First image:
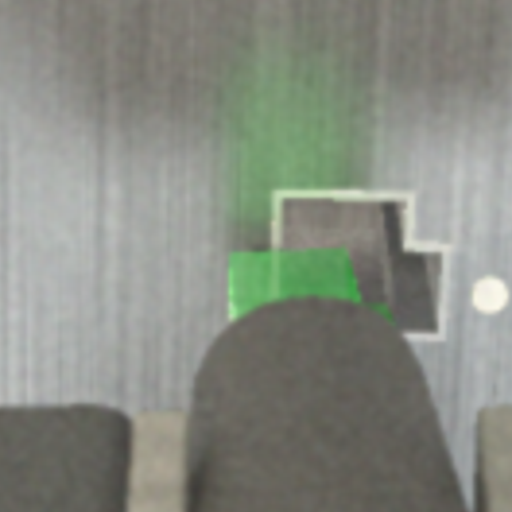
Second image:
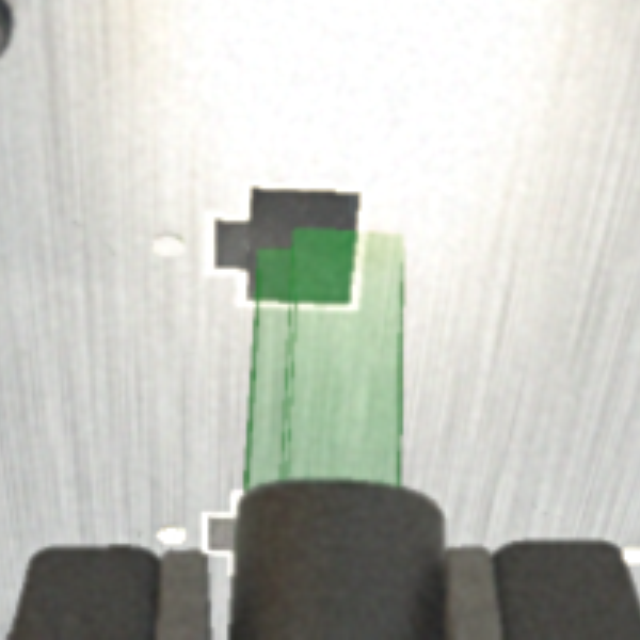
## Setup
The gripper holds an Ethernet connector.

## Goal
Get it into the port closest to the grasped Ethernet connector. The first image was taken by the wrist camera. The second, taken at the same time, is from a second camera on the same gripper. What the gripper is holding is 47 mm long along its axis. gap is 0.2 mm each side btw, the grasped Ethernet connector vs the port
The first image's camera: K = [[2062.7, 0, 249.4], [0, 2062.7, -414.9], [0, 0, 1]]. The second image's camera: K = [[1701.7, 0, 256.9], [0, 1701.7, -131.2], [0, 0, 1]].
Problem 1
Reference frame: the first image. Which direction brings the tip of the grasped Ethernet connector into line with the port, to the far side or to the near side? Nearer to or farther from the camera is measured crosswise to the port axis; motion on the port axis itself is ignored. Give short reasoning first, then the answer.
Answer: The first image: leading end at (290, 351), port at (340, 290)
The second image: leading end at (348, 264), port at (301, 247)
Let g be the gap along the axis, d the offset away from the first image's camera, and s the offset to the right in the first image
s ≈ -3.0 mm
In the first image it looks 3.0 mm out along the axis: 0.58 g + 0.81 d + 0.02 s = 3.0
In the second image it looks 1.0 mm out along the axis: 0.8 g - 0.6 d + 0.04 s = 1.0
Solving: g = 2.8 mm, d = 1.8 mm
=> Near side

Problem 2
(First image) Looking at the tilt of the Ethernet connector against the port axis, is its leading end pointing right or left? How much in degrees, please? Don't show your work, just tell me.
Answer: Left, 3°

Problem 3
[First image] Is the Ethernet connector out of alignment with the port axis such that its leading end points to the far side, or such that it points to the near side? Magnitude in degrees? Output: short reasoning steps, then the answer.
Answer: Leading end at (290, 351)
10 mm back along its center line: (303, 428)
If it were straight, that would be at (297, 477)
The difference has a component of 42.9 px to the near side
At about 16.38 px/mm, that's 42.9 / 16.38 = 2.6 mm
Its back end leans asin(2.6 / 10) = 15° that way, so its leading end points to the far side
=> Far side, 15°

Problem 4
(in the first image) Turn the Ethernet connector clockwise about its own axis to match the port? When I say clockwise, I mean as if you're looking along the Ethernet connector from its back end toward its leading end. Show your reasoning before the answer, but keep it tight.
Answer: Across its leading end, its midline runs from (211, 355) to (369, 347)
Matched to the port, that would run from (211, 351) to (369, 351)
So it's rolled about 3° counterclockwise
=> Yes
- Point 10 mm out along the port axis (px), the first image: (351, 408)
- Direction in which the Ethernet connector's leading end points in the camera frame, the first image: [-0.05, -0.02, 1.00]
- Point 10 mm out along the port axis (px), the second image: (299, 385)
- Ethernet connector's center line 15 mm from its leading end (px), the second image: (340, 517)
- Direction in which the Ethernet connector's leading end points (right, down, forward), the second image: [0.06, -0.83, 0.56]
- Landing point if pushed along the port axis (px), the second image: (348, 229)
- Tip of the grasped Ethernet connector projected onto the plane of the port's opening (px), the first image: (288, 321)

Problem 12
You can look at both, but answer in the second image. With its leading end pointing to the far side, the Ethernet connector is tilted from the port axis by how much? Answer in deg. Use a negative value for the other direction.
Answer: -15

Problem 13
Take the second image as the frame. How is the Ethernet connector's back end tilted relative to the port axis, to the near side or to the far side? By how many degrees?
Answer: Far side, 15°
